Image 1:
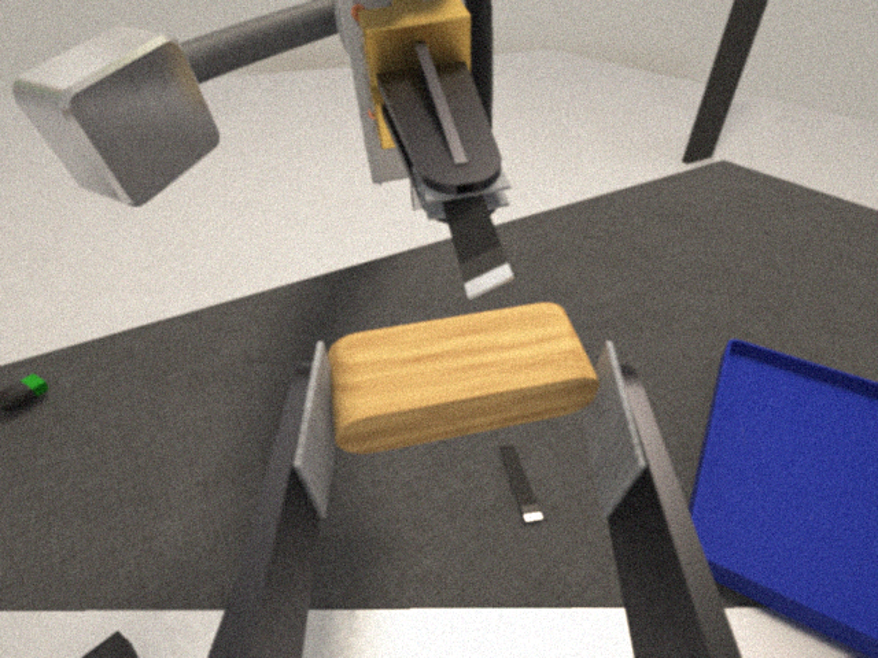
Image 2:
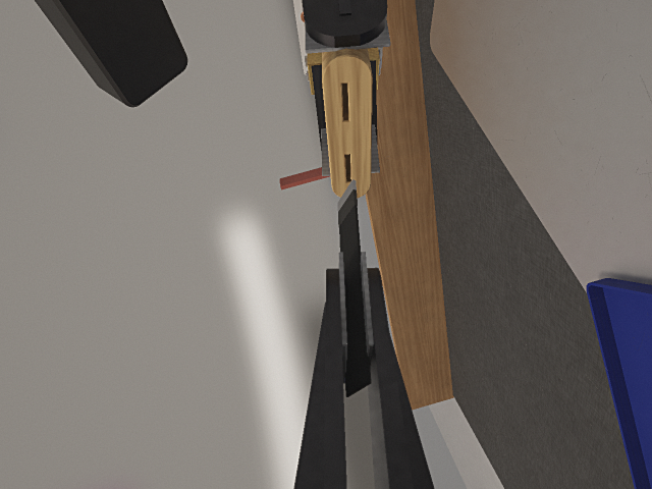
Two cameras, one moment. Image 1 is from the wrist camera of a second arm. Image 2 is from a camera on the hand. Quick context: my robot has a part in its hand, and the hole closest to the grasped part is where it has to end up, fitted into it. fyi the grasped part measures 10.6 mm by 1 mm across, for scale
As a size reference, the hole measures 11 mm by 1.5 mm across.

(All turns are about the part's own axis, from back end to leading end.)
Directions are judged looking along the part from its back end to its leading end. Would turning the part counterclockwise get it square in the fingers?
yes

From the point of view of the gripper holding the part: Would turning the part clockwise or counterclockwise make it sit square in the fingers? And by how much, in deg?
24 deg counterclockwise

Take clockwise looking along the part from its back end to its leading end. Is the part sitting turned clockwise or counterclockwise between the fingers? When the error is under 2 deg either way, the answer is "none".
clockwise

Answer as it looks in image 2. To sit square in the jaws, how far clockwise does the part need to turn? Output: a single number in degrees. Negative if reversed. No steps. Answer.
-24
